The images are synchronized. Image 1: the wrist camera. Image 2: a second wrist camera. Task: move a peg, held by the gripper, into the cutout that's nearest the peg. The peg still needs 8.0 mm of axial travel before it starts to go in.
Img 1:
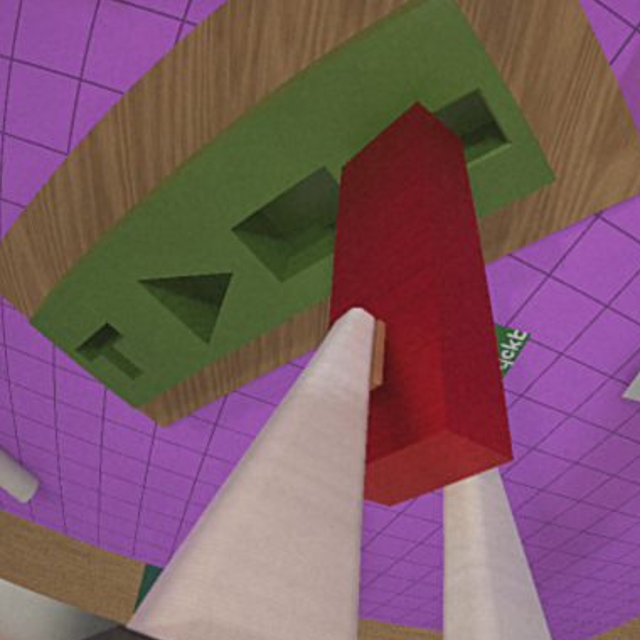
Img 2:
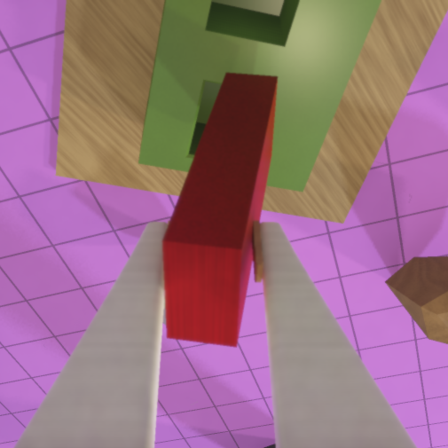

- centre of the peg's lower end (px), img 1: (400, 152)
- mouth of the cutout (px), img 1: (446, 143)
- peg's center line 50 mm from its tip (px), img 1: (405, 282)
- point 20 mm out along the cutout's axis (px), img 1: (449, 171)
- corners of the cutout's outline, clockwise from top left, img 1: (382, 144), (477, 91), (508, 144), (417, 192)
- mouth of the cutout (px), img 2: (221, 125)
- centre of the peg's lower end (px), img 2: (249, 115)
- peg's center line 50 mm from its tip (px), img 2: (229, 193)
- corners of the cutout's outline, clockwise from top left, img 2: (205, 82), (258, 92), (236, 164), (188, 155)
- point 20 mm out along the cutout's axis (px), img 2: (222, 157)
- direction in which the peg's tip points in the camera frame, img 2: [0.17, -0.60, 0.78]
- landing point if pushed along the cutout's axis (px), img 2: (248, 103)
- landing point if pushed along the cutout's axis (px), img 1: (401, 142)

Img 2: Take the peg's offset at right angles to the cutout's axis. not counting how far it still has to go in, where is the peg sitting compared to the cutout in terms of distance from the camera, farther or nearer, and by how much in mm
nearer, 8.5 mm

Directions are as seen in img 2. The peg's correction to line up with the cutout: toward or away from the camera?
Away

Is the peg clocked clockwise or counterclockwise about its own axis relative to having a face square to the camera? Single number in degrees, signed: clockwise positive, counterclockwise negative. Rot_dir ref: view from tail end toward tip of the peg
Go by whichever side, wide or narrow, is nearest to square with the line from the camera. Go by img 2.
-11

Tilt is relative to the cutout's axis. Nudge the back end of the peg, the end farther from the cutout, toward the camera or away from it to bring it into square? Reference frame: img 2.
Away from it

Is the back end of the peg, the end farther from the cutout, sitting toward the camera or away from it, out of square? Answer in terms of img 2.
Toward the camera

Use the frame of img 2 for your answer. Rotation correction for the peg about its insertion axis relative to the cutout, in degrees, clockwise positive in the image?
+12

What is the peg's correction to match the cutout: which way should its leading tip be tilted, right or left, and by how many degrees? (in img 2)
Left, 9 degrees

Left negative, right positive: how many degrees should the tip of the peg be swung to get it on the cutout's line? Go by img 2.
-9°
